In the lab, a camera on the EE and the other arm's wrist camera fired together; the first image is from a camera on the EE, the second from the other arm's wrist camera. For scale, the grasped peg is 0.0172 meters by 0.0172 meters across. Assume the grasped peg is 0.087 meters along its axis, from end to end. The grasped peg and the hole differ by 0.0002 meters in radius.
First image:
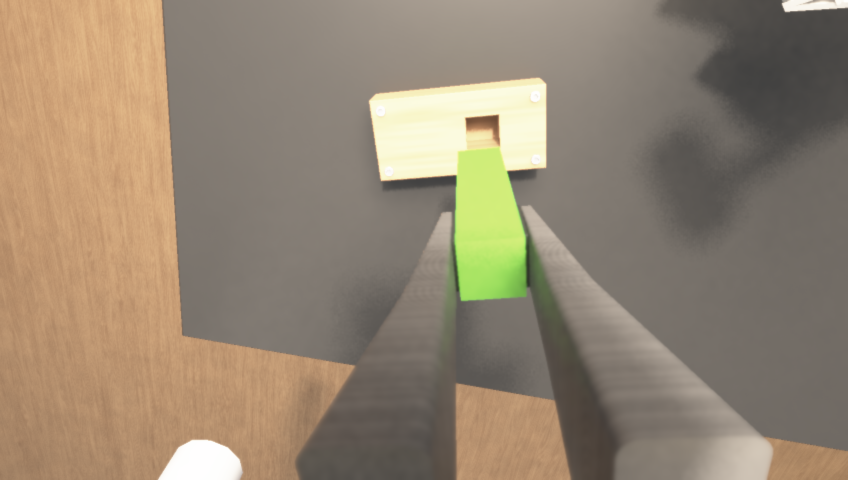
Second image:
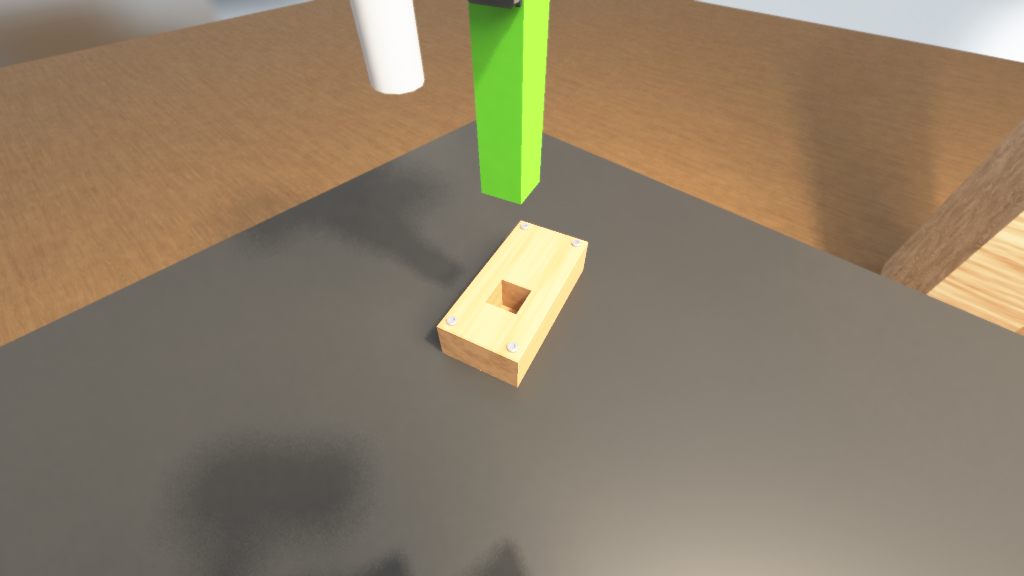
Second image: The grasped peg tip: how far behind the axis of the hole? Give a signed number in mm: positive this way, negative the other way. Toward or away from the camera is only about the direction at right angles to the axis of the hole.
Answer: 3.4

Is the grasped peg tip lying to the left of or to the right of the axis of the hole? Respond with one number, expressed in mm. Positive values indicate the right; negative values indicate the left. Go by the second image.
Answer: 1.6

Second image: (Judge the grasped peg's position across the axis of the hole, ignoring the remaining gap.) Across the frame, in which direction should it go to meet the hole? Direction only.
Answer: left

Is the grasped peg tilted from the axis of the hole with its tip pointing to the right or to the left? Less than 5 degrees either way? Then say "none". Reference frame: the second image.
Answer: none
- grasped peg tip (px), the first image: (479, 169)
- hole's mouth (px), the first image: (482, 133)
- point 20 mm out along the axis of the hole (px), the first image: (484, 142)
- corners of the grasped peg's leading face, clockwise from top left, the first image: (457, 150), (499, 147), (501, 187), (460, 190)
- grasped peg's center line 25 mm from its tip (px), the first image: (482, 189)
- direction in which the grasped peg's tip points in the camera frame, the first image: [0.07, -0.43, 0.90]
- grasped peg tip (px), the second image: (510, 187)
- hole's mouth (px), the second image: (508, 295)
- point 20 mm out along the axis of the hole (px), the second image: (508, 268)
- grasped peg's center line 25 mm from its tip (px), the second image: (510, 126)
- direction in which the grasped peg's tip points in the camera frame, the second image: [0.00, 0.67, 0.74]
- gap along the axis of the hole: 62.7 mm
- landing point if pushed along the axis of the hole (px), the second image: (511, 290)
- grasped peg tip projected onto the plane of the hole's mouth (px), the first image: (475, 134)
